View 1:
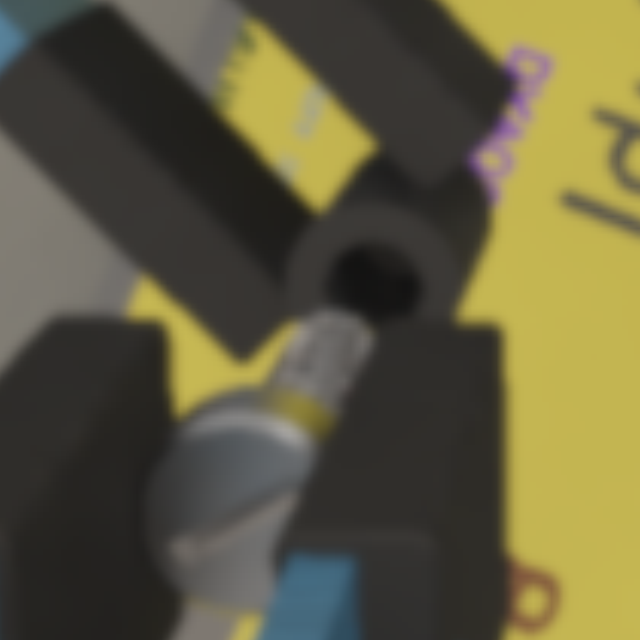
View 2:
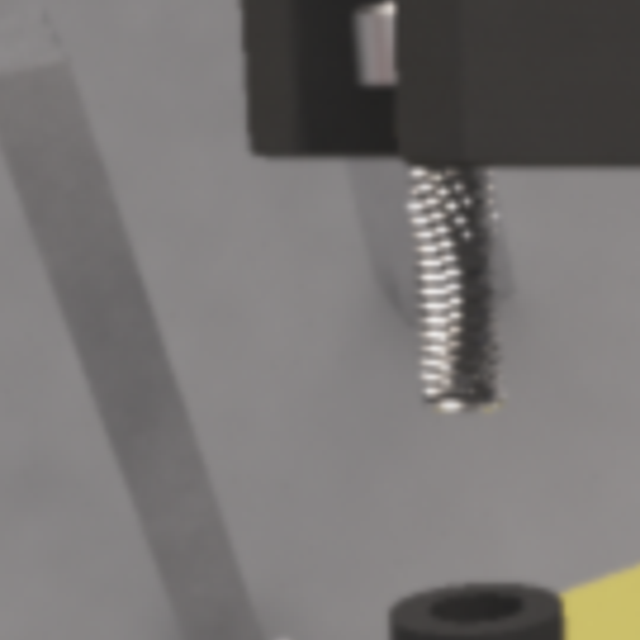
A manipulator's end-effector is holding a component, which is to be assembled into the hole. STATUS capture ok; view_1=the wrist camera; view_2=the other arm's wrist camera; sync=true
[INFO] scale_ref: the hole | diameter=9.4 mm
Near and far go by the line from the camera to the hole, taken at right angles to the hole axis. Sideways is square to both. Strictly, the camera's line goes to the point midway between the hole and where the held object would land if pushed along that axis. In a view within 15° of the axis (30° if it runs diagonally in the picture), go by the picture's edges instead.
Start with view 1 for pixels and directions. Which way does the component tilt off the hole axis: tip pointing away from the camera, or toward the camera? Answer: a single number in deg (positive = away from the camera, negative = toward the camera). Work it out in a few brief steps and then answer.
Tip at (333, 355)
30 mm back along its center line: (256, 490)
If it were straight, that would be at (255, 490)
The difference has a component of 0.7 px toward the camera
At about 13.11 px/mm, that's 0.7 / 13.11 = 0.1 mm
Its tail end leans asin(0.1 / 30) = 0° that way
Final answer: 0

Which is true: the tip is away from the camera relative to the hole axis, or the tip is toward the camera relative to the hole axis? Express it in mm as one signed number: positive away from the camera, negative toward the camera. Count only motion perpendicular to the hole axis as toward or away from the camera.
-0.1
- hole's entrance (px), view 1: (373, 289)
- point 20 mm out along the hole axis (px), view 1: (334, 357)
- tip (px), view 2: (464, 405)
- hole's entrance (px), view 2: (476, 607)
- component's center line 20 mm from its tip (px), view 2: (450, 185)
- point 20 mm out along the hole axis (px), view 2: (464, 402)
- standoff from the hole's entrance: 19.7 mm
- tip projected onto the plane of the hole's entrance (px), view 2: (476, 608)
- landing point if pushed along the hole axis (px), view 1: (372, 287)

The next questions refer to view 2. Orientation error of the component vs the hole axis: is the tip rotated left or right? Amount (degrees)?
0°
